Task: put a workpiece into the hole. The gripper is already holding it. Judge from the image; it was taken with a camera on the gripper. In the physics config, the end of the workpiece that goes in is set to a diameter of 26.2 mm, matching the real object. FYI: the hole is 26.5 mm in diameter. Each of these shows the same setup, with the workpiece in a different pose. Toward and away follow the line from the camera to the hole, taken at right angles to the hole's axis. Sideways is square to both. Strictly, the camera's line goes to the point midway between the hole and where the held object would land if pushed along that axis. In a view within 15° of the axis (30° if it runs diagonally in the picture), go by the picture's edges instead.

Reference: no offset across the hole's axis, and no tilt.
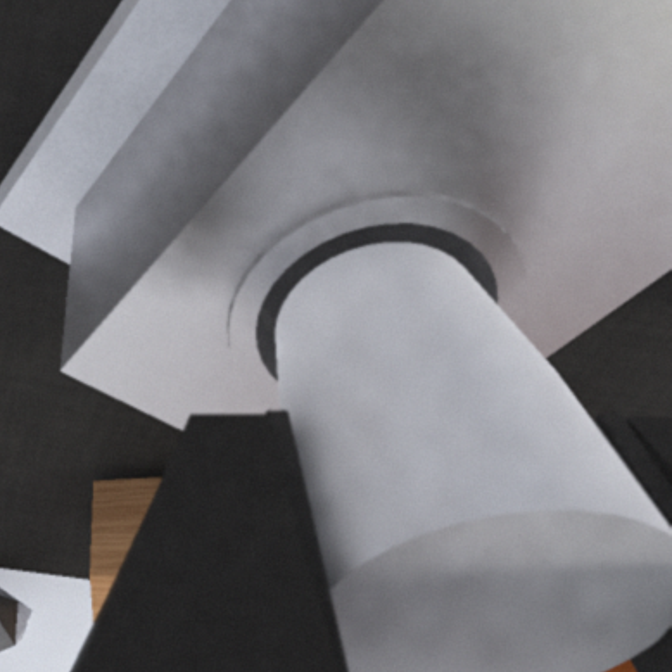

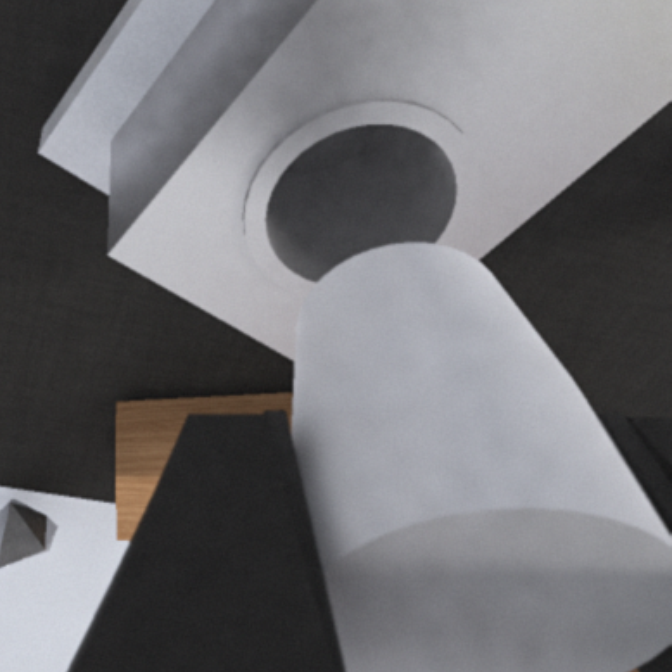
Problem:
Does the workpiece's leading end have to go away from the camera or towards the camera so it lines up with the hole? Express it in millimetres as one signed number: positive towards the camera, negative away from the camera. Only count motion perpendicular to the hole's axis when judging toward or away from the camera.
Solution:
-3
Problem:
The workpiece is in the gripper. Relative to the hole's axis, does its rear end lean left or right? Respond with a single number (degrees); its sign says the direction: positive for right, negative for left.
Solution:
-4

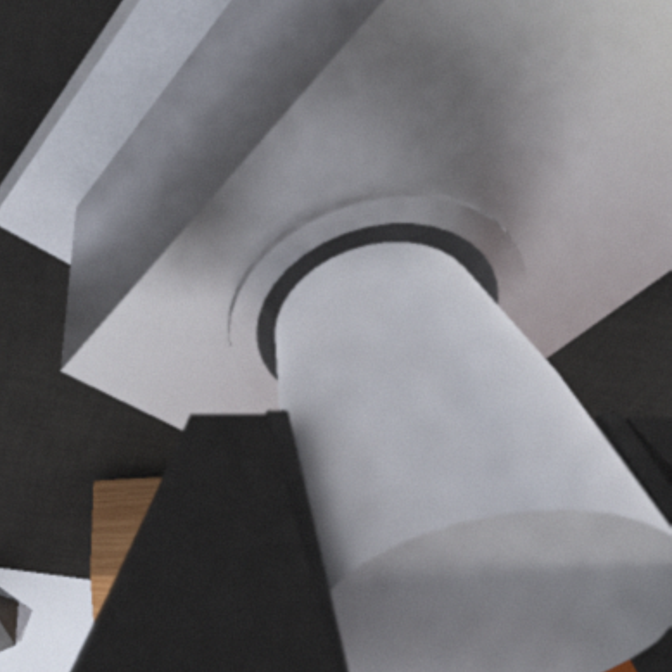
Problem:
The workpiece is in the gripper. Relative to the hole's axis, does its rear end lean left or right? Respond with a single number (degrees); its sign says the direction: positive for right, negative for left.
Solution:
0
